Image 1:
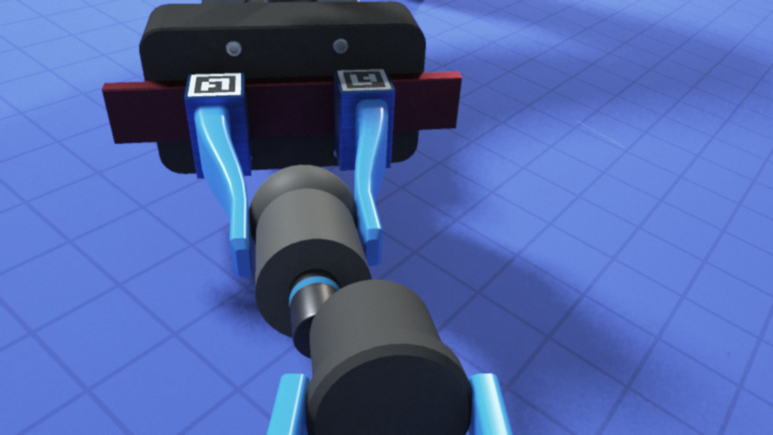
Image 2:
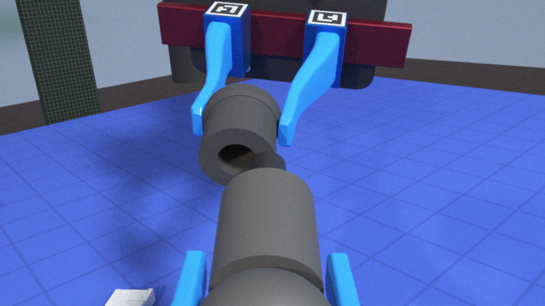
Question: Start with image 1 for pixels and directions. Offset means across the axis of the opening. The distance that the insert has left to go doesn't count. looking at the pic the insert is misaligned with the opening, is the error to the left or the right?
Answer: to the left
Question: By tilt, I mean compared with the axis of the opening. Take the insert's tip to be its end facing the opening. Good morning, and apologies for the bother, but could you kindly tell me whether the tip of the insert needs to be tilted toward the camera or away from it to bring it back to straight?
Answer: Toward
